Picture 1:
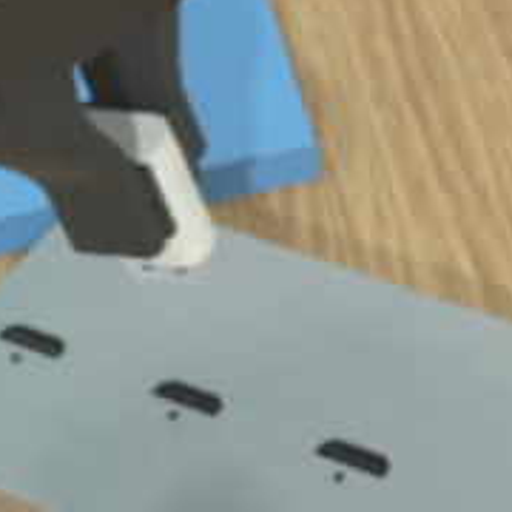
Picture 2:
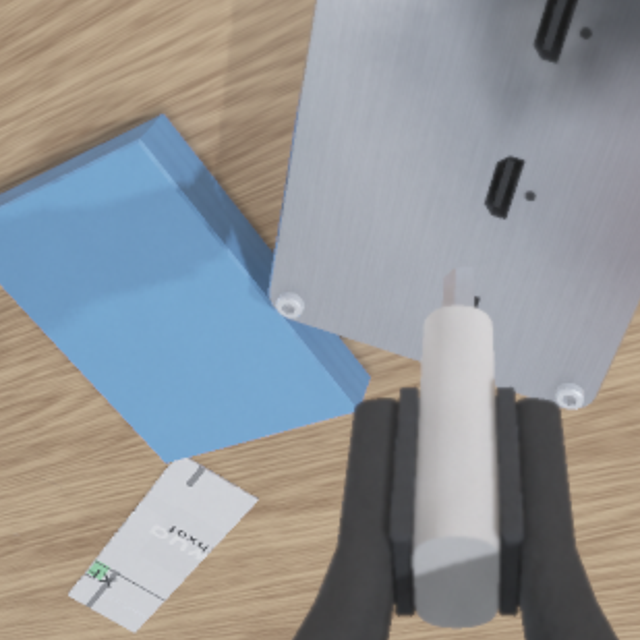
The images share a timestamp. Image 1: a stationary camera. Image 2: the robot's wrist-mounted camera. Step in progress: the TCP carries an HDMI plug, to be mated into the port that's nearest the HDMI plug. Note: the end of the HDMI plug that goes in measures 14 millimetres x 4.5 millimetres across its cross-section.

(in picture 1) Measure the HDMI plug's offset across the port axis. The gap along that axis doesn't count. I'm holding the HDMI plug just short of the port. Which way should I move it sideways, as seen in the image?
Left.
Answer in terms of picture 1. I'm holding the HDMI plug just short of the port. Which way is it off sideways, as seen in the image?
Right.
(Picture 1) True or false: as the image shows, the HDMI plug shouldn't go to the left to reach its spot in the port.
False
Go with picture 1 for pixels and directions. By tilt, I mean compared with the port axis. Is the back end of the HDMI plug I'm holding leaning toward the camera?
Yes.
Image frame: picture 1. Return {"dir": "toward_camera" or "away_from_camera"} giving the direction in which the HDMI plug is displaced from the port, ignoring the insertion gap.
{"dir": "away_from_camera"}
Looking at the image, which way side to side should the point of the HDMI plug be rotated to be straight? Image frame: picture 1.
Left
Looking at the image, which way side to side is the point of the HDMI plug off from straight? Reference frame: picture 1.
Right
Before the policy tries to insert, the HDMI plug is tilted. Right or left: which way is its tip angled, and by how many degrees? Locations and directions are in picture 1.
Right, 9 degrees
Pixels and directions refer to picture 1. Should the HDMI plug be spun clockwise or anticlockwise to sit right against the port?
clockwise
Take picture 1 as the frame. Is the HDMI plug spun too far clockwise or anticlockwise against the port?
anticlockwise
